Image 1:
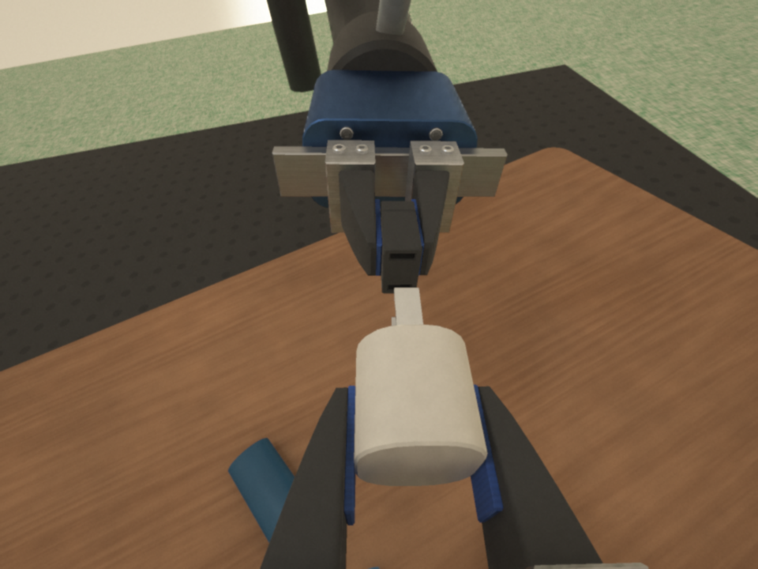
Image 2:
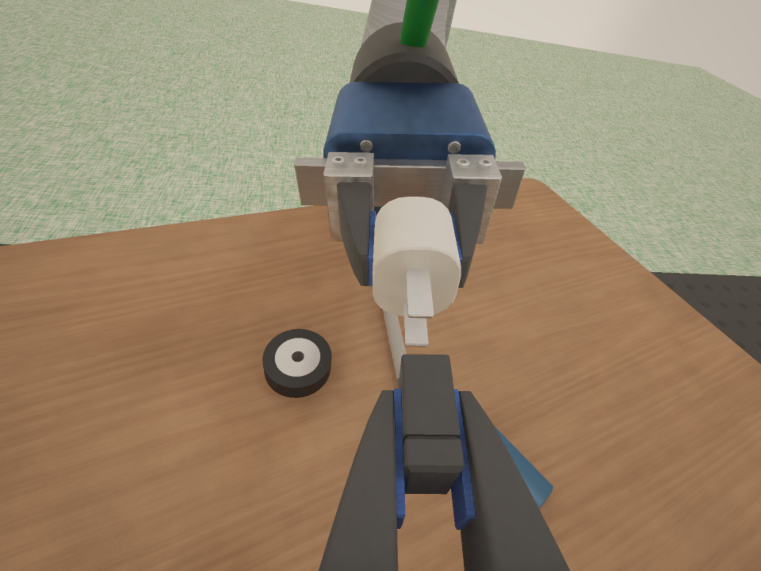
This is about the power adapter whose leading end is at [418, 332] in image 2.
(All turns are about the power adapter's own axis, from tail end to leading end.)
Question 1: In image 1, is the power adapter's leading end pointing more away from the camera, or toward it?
away
